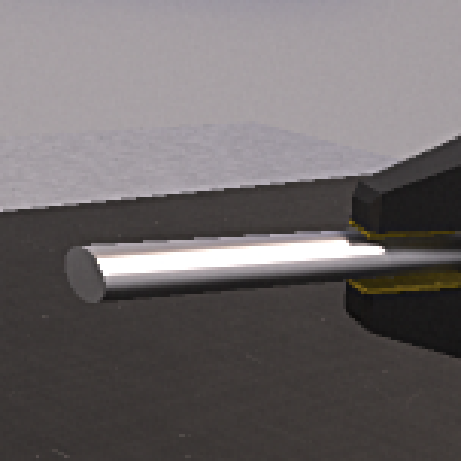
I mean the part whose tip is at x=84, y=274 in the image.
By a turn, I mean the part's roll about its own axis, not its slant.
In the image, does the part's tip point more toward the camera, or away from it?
toward
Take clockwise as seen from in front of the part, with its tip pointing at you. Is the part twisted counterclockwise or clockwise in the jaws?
clockwise
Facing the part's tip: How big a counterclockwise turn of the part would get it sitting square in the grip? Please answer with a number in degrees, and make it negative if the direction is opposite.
+10
